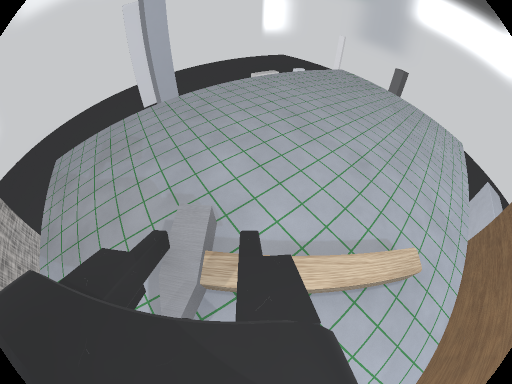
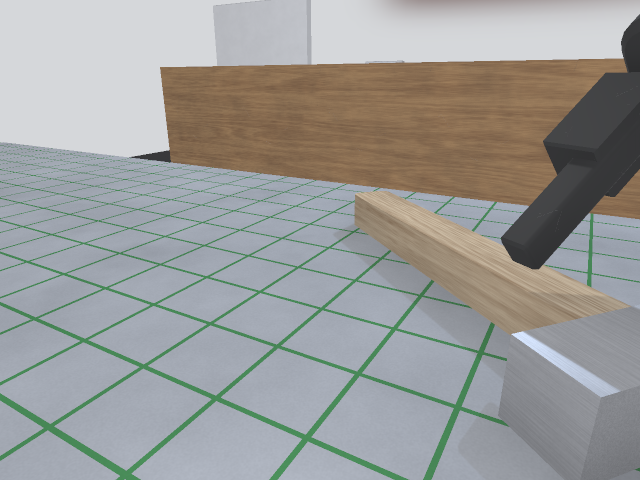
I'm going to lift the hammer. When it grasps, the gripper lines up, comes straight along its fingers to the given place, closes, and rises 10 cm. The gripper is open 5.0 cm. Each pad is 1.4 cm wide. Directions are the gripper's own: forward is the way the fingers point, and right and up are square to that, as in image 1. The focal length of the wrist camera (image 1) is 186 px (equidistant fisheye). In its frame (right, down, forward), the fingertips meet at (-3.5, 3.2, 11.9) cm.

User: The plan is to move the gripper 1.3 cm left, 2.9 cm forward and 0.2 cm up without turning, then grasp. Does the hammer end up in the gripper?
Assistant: Yes.
